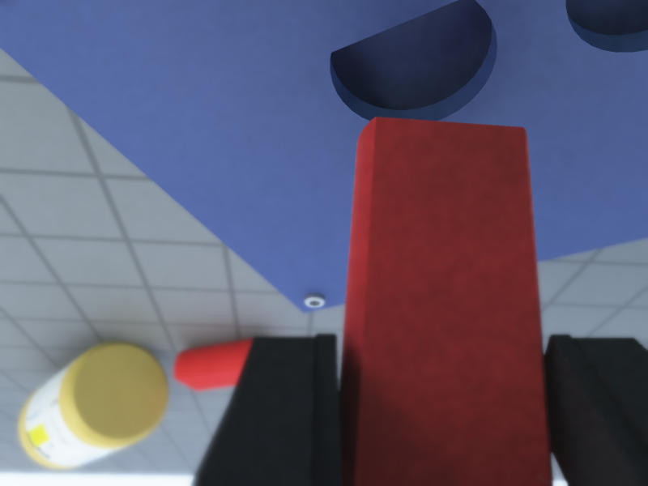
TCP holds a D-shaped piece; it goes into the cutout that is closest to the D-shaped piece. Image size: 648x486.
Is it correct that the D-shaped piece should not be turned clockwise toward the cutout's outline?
Yes
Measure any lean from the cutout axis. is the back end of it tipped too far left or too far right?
left
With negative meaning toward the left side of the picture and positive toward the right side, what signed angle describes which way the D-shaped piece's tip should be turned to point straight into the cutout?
-8°
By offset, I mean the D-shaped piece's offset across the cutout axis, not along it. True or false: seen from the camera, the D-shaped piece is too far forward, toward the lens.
False
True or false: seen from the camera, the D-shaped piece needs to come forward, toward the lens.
True
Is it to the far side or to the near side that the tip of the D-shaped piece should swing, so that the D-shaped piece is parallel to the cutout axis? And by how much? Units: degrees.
Far side, 10 degrees
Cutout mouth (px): (412, 65)
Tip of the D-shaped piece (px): (439, 150)
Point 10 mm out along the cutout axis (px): (421, 128)
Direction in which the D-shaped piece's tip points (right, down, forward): [0.08, -0.92, 0.38]
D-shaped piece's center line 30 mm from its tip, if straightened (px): (487, 440)
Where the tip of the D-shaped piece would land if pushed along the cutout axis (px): (430, 97)
